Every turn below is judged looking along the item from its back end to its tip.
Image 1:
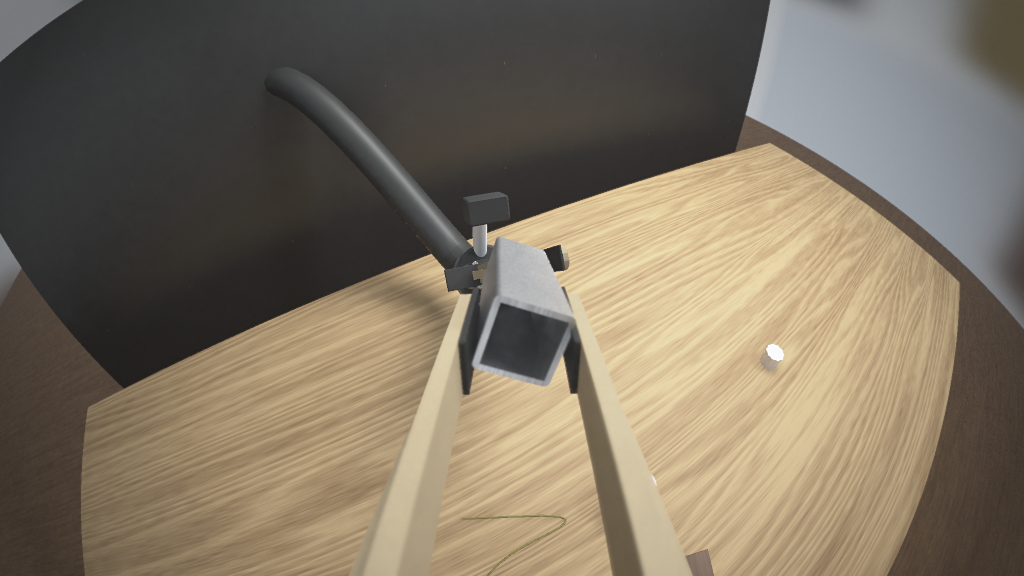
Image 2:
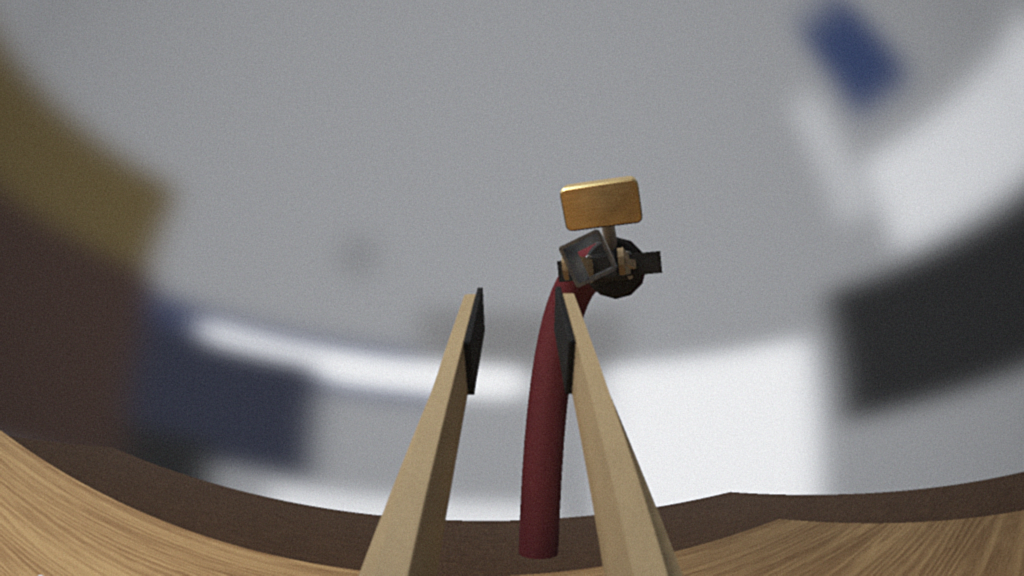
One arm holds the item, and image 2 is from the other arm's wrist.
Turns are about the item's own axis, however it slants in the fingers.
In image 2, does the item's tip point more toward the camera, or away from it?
Toward

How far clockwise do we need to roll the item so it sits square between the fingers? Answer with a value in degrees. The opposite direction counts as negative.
-19
